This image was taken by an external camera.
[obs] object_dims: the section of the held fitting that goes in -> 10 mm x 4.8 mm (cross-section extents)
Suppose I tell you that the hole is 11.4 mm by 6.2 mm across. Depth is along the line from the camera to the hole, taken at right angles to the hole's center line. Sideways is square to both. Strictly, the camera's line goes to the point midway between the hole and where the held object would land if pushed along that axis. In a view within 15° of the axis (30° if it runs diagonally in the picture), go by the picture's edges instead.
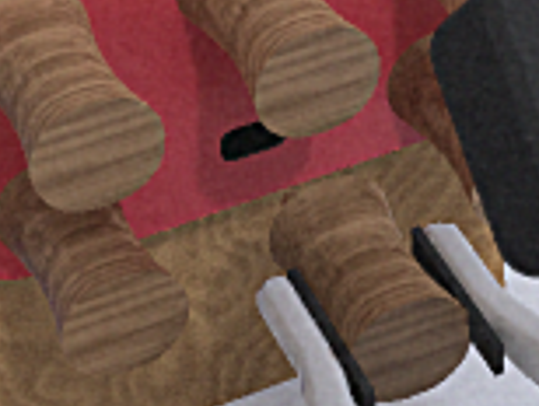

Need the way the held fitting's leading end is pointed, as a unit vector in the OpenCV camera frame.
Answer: [-0.46, -0.52, 0.72]
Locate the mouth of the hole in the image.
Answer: (253, 138)
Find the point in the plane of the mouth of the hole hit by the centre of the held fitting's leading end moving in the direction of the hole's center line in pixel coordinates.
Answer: (264, 135)
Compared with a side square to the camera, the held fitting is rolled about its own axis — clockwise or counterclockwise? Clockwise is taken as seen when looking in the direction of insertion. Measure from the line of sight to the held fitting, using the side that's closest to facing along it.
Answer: Clockwise
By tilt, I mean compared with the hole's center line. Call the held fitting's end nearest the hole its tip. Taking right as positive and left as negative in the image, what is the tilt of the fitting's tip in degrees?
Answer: 2°
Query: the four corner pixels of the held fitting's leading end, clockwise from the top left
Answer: (282, 192), (329, 177), (331, 195), (284, 210)
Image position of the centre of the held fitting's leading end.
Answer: (307, 193)
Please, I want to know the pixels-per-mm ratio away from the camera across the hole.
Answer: 4.4
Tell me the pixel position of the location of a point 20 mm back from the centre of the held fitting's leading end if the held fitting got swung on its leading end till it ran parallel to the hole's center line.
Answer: (358, 264)
